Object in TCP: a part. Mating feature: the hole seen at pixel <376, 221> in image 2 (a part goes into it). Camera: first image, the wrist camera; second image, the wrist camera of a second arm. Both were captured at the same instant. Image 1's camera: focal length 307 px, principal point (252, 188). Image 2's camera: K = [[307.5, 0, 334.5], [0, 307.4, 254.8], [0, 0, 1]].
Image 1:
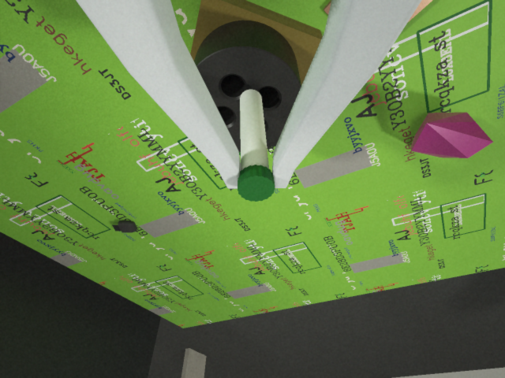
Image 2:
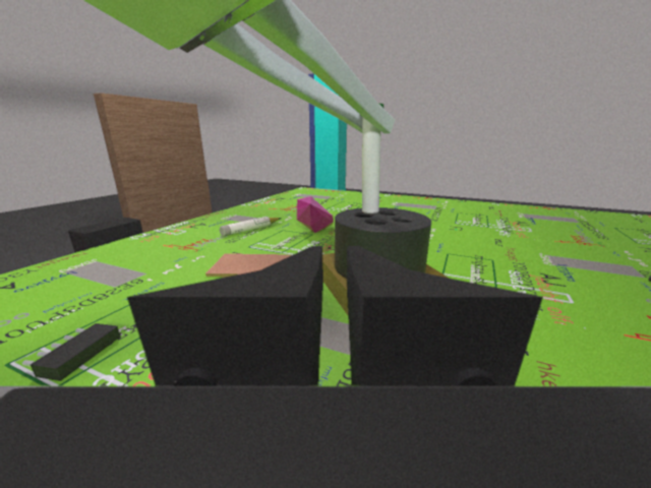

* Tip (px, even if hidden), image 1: (250, 98)
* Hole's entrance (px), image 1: (232, 87)
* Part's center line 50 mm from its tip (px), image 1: (253, 148)
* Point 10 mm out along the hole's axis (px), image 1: (231, 95)
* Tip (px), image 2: (370, 211)
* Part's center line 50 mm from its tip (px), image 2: (371, 147)
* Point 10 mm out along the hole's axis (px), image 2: (376, 209)
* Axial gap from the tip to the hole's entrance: 5.2 mm
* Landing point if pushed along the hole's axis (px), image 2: (370, 218)
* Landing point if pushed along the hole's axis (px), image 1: (250, 94)

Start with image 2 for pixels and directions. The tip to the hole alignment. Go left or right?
Right

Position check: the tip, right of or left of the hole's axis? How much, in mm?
Left, 5.1 mm

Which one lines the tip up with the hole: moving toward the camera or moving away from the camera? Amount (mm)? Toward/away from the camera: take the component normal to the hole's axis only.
Toward, 11.4 mm

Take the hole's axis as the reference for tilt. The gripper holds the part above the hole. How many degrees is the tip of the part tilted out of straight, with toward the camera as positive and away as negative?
+2°

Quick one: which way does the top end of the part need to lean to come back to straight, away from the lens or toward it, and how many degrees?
Toward the lens, 2°
